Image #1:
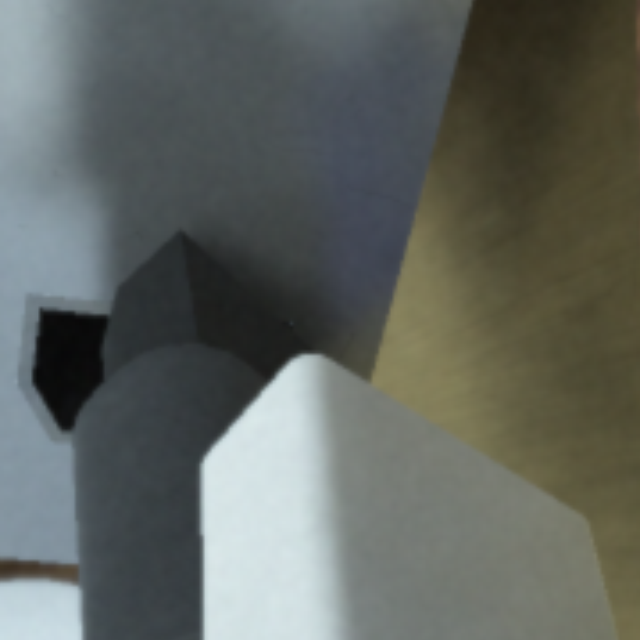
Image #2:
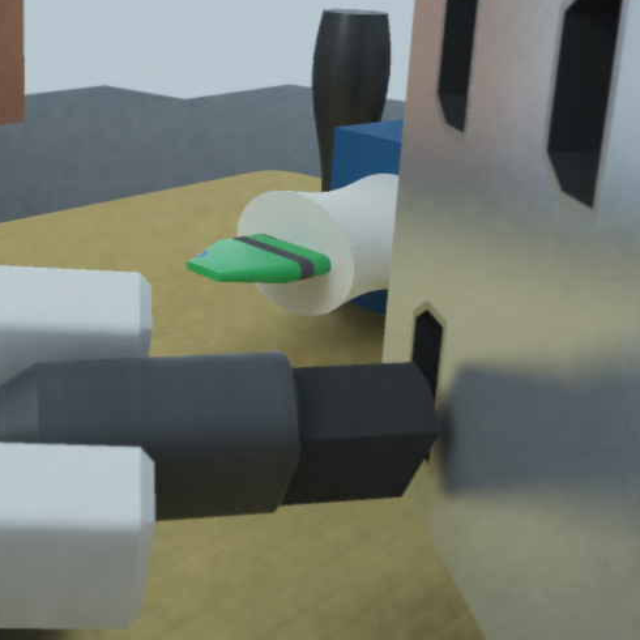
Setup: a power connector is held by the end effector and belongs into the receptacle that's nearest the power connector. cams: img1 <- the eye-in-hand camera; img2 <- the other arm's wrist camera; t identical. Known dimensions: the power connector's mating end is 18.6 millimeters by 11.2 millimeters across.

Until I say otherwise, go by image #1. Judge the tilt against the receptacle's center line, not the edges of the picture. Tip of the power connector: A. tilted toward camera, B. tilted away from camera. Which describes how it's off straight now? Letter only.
B

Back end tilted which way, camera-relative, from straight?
Toward the camera.

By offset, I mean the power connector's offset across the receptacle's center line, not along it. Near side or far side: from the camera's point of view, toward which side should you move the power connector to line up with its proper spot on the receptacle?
Far side

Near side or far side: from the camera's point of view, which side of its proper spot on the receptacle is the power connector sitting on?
Near side

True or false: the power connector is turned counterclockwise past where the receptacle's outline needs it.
False

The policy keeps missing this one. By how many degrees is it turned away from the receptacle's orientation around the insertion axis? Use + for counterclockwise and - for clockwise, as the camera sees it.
-37°

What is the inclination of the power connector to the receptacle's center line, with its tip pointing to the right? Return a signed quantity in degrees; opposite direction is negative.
-2

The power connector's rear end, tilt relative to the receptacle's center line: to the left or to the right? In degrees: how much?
right, 2 degrees
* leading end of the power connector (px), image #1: (211, 350)
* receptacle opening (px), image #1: (149, 381)
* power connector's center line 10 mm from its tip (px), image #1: (223, 421)
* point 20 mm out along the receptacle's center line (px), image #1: (158, 543)
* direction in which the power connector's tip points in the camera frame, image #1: [-0.10, -0.64, 0.77]
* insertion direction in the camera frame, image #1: [-0.07, -0.68, 0.73]
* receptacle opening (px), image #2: (423, 379)
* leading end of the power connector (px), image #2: (411, 425)
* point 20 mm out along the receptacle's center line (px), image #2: (272, 380)
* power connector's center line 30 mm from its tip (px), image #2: (178, 439)
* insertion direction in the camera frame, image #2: [0.99, 0.01, 0.12]
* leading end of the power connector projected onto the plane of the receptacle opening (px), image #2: (432, 425)
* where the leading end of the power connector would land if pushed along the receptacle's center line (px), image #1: (209, 331)

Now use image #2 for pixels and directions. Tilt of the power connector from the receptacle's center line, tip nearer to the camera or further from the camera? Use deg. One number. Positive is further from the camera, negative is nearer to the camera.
3

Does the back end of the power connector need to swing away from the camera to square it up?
Yes

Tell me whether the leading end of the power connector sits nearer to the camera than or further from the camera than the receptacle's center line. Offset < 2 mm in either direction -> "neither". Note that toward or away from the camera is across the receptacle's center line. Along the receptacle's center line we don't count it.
nearer

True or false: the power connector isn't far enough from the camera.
True
